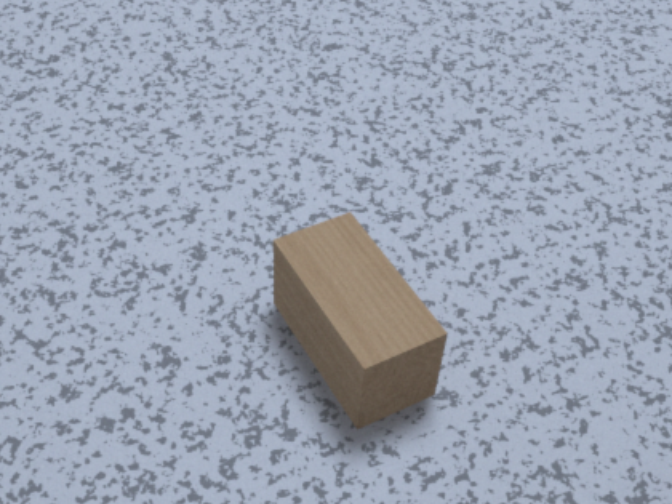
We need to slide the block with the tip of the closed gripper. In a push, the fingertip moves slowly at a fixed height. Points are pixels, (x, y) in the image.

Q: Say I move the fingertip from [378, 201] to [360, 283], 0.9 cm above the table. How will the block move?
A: It slides, and turns counterclockwise by about 25° (seen from above).
